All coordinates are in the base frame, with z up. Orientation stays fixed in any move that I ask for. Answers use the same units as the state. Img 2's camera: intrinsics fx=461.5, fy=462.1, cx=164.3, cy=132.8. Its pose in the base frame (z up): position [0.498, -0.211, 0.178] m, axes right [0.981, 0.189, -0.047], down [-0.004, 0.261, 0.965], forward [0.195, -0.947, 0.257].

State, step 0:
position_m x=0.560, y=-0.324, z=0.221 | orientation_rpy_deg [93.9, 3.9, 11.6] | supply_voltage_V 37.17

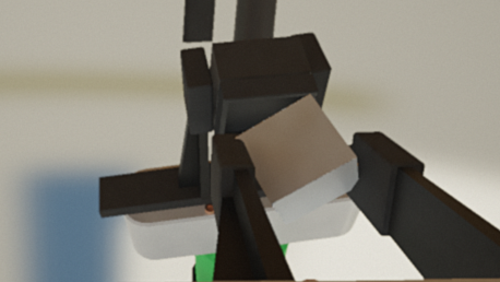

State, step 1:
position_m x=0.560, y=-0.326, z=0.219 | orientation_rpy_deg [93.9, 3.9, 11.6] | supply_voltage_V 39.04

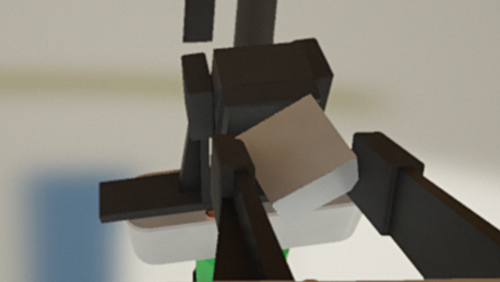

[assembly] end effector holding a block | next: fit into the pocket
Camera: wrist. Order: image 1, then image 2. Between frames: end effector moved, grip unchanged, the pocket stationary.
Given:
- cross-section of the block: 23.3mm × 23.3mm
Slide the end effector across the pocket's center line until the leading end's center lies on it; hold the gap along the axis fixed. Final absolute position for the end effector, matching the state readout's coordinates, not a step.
x=0.561, y=-0.332, z=0.226
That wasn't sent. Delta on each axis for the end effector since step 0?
x=0.000, y=-0.002, z=-0.002
